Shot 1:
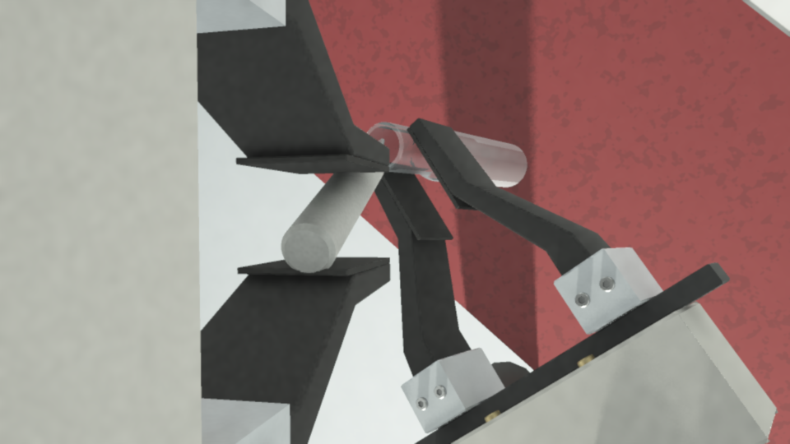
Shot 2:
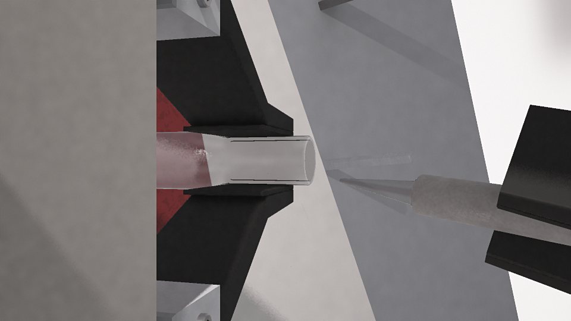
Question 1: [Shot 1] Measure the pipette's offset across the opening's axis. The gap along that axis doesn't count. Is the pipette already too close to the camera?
Yes
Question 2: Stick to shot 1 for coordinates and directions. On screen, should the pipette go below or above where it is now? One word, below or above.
below
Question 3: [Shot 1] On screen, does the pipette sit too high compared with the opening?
Yes
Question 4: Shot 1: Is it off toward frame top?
Yes
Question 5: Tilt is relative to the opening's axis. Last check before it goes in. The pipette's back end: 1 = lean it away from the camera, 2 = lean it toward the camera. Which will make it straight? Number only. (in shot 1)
1
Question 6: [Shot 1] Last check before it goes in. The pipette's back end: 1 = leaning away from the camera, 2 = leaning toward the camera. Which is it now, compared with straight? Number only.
2
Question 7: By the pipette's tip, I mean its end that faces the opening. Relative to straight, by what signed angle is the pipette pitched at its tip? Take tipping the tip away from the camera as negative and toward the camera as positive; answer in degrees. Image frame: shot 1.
-26°
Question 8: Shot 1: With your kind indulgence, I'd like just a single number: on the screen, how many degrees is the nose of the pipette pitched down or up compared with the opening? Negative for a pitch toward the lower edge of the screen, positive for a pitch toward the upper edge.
+16°
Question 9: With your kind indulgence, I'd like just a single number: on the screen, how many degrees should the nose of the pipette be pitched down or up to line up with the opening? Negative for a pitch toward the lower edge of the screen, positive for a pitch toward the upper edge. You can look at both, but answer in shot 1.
-16°
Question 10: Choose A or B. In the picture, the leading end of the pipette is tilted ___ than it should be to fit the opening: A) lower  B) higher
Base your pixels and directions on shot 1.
B
